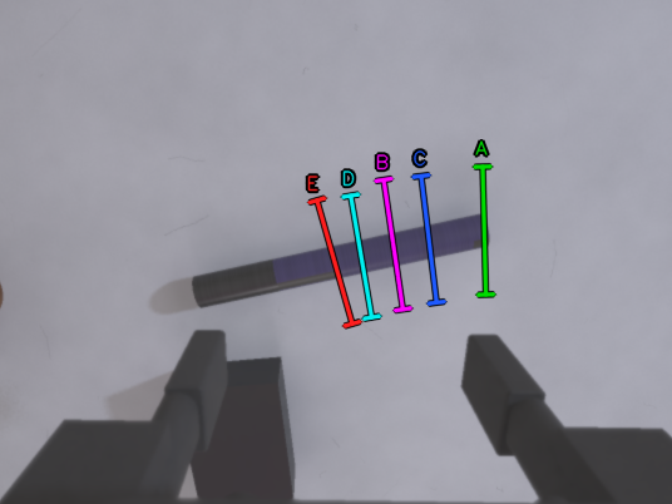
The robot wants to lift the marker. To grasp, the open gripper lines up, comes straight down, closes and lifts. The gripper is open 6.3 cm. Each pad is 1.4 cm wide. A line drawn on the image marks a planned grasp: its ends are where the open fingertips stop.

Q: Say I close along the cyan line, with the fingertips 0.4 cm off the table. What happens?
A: It's held firmly, and lifts cleanly.
